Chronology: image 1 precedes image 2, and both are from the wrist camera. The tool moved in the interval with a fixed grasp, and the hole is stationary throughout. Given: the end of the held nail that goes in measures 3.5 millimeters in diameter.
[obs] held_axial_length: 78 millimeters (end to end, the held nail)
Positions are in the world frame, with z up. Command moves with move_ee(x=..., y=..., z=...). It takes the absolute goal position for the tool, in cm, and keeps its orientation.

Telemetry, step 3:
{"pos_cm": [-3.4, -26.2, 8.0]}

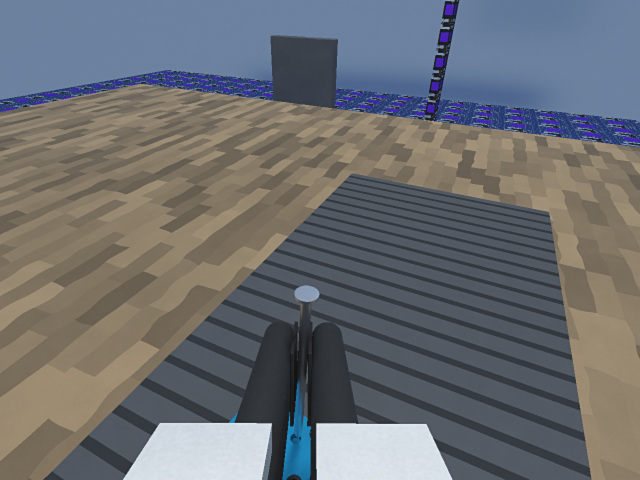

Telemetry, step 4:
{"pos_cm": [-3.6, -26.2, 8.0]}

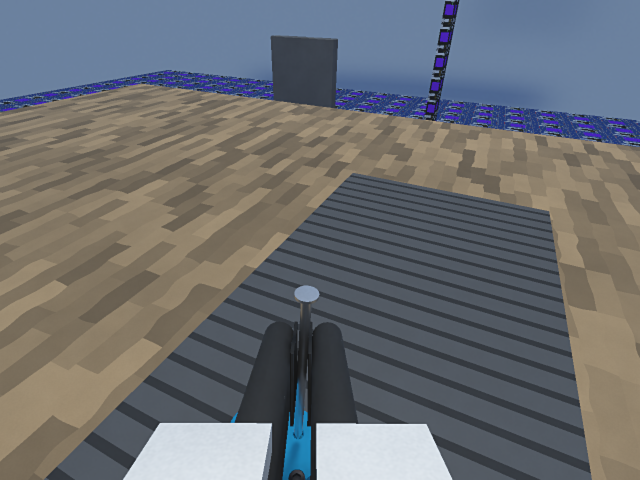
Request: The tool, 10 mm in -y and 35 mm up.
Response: move_ee(x=-3.6, y=-27.2, z=11.5)
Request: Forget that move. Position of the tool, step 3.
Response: [-3.4, -26.2, 8.0]
